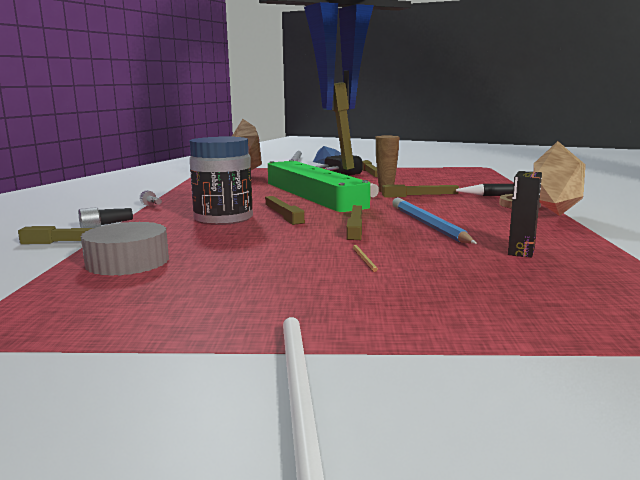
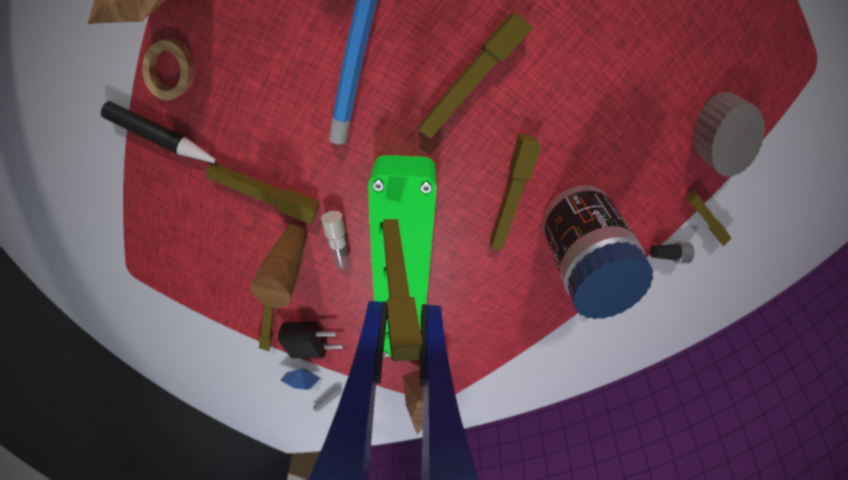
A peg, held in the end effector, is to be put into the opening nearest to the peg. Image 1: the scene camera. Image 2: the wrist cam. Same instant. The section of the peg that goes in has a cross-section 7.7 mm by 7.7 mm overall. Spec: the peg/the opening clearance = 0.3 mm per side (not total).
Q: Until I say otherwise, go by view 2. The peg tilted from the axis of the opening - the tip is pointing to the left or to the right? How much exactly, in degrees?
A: 9 degrees left
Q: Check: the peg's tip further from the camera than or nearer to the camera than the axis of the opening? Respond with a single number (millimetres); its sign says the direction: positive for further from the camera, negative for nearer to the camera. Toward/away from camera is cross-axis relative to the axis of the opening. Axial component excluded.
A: -11
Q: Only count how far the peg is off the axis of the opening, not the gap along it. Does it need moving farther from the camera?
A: Yes.
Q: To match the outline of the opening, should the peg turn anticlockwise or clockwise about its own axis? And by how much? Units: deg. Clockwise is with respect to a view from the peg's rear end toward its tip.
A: 2 degrees anticlockwise
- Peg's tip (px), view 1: (348, 168)
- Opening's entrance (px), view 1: (345, 178)
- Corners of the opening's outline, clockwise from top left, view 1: (339, 178), (346, 177), (351, 178), (343, 179)
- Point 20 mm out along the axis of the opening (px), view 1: (345, 157)
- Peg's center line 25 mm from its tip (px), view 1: (345, 141)
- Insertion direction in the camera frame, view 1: [0.01, 0.96, 0.27]
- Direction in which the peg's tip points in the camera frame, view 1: [0.15, 0.93, 0.34]
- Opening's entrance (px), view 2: (386, 228)
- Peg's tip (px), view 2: (390, 225)
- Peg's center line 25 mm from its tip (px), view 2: (394, 258)
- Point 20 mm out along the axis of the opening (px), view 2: (383, 252)
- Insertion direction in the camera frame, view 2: [0.01, -0.63, 0.78]
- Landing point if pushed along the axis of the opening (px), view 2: (392, 212)
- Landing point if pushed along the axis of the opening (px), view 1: (348, 180)
